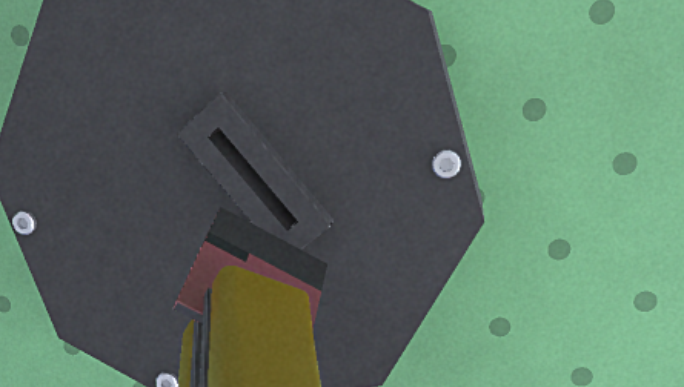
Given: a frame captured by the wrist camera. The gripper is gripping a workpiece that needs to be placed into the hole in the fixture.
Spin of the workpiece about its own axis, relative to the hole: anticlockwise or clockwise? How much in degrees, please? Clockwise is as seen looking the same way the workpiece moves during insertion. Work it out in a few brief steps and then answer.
Across its leading end, its midline runs from (218, 210) to (325, 267)
Matched to the hole, that would run from (229, 197) to (313, 278)
So it's rolled about 18° anticlockwise
Answer: 18° anticlockwise

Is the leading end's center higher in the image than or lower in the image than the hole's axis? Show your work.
Leading end at (272, 238), hole at (253, 179)
Gap along the axis ≈ 7.5 mm
Pushed straight in, it lands at (280, 229)
Its miss has a component of 48.8 px toward the bottom of the picture
Scale that way ≈ 4.82 px/mm
Offset = 48.8 / 4.82 = 10.1 mm
Answer: lower

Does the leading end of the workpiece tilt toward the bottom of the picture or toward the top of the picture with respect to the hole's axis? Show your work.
Leading end at (272, 238)
10 mm back along its center line: (263, 266)
If it were straight, that would be at (261, 252)
The difference has a component of 14.8 px toward the bottom of the picture
At about 5.15 px/mm, that's 14.8 / 5.15 = 2.9 mm
Its back end leans asin(2.9 / 10) = 17° that way, so its leading end points toward the top of the picture
Answer: up

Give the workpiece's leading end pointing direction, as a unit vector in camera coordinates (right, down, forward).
[0.20, -0.60, 0.78]
